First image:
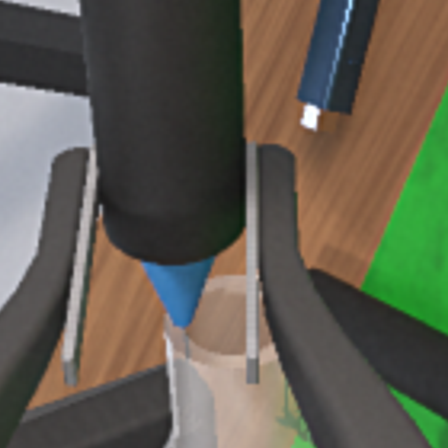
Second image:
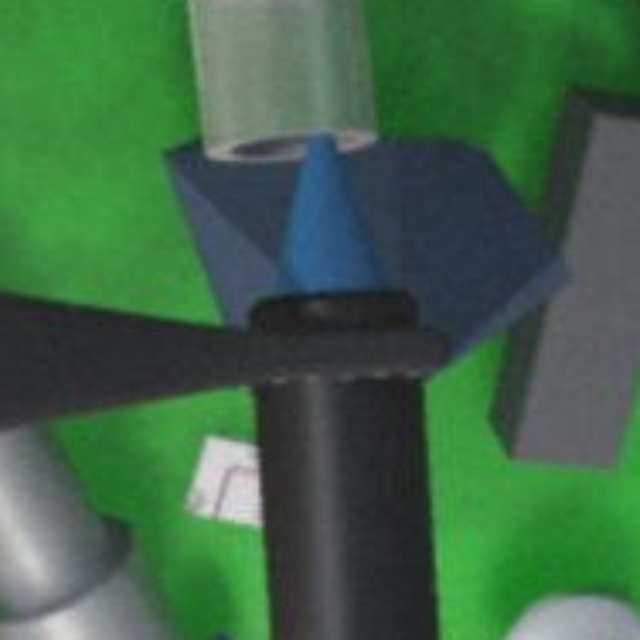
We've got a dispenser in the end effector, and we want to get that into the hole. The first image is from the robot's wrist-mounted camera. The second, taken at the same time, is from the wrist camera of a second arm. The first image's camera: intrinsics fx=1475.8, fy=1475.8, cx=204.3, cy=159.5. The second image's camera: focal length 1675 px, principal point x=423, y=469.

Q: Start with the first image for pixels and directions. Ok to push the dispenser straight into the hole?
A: No. Swing the dispenser's back end 2° away from the camera, pivoting on its tip. Move the dispenser 6.3 mm right. Then push it straight in.
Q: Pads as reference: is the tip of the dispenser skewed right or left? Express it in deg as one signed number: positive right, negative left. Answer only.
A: 0
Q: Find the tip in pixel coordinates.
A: x=182, y=320
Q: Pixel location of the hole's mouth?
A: x=234, y=320
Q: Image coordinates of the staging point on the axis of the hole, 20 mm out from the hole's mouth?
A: x=227, y=185
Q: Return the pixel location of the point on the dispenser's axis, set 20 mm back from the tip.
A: x=173, y=190
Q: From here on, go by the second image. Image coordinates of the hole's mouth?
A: x=291, y=146
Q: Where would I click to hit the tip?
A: x=321, y=136
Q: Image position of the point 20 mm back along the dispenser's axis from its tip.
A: x=335, y=347
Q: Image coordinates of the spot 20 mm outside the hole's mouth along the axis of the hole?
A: x=313, y=349
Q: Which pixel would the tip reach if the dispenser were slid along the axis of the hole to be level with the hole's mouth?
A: x=321, y=134
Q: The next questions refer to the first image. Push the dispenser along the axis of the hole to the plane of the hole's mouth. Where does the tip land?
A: x=182, y=322
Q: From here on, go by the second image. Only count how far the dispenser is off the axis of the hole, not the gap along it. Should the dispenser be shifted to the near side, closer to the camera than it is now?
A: No
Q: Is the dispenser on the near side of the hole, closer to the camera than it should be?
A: Yes
